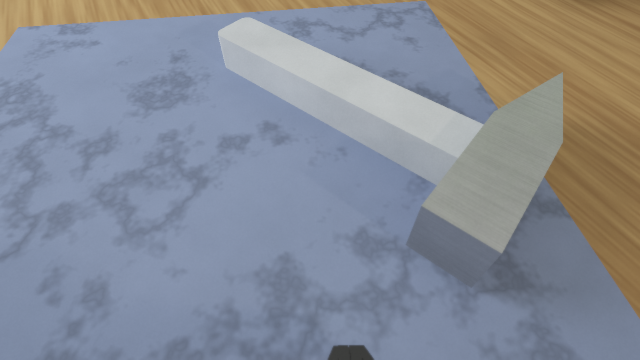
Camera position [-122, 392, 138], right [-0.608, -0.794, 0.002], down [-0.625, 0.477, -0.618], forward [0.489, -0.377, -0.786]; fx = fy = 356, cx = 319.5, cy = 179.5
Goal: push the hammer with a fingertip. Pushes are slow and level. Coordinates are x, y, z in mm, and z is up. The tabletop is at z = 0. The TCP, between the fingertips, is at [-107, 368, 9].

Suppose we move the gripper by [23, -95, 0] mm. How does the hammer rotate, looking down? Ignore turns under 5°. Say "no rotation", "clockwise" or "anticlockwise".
no rotation

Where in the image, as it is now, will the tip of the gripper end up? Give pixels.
[474, 178]

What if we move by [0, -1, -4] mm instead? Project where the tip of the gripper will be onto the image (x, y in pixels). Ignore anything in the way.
[350, 358]
